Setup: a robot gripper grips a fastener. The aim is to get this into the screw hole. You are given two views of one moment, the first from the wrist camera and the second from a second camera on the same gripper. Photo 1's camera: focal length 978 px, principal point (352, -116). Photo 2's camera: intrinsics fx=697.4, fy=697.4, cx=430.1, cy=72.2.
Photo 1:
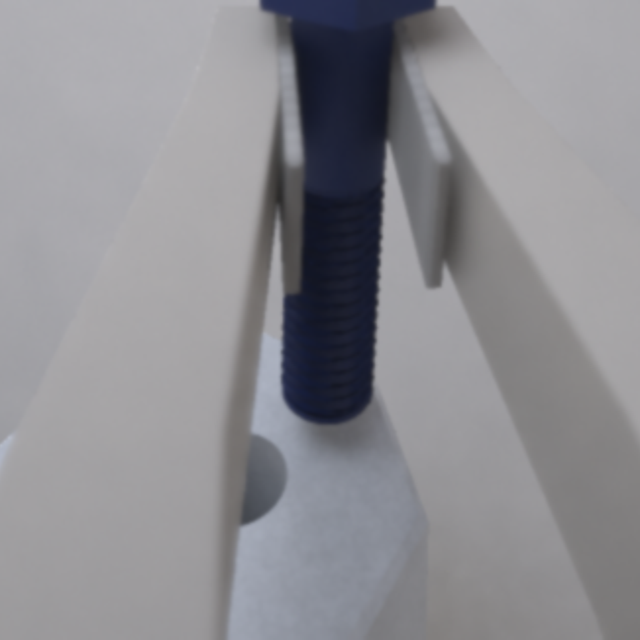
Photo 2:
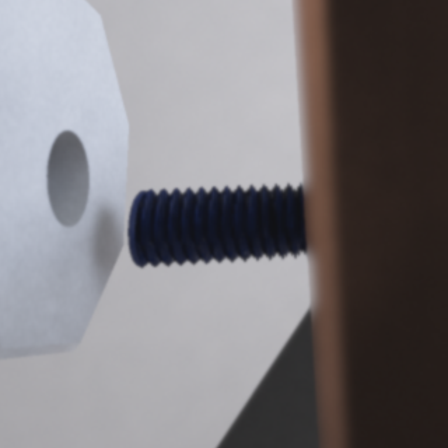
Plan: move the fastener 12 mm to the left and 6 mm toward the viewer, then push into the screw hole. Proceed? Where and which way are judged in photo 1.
Not yet. Tilt the fastener's tail end 2.7° to the left, pivoting on its tip. Then make that move, and slide it straight in.

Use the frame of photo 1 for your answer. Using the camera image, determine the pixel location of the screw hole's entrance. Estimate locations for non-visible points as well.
(231, 477)

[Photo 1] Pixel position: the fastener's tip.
(326, 390)

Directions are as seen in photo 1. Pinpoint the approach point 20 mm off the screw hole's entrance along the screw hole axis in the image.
(224, 342)

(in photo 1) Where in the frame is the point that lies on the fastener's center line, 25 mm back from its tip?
(333, 220)

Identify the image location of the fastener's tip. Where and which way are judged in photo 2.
(139, 228)

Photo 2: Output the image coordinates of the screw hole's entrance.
(69, 178)

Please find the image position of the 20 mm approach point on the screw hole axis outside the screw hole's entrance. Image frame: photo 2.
(215, 165)

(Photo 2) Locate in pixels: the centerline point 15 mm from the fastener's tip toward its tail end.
(239, 223)

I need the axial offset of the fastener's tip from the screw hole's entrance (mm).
6

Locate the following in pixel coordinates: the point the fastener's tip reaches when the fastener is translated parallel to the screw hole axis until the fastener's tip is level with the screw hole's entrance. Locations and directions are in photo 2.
(102, 231)

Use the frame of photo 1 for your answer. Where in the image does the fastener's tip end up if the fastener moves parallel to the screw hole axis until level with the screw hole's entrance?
(327, 425)
